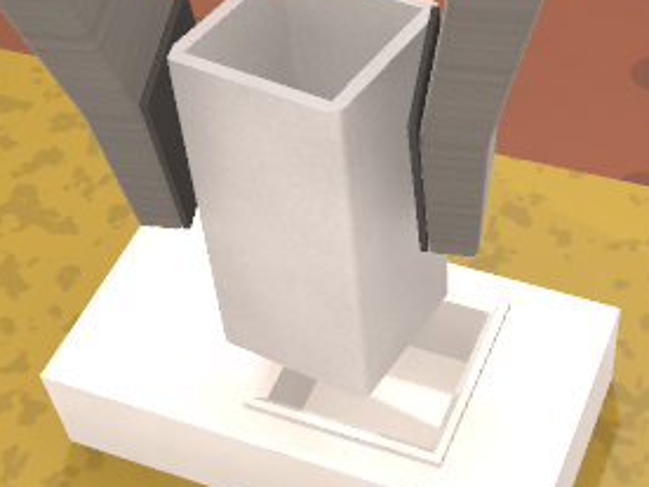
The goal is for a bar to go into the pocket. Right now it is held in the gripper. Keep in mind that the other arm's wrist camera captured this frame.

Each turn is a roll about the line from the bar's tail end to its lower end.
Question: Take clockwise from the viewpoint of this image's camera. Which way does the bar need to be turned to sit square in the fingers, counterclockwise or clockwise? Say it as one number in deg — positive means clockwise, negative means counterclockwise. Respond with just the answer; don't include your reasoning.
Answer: -20.6

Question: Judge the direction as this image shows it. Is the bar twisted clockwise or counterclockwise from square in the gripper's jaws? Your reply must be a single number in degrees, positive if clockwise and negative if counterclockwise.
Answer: 20.6

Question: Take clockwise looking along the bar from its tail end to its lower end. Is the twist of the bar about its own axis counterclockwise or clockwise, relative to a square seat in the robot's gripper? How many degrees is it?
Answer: clockwise, 20.6 degrees

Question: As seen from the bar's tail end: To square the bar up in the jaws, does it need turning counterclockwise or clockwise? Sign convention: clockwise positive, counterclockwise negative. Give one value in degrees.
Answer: -20.6
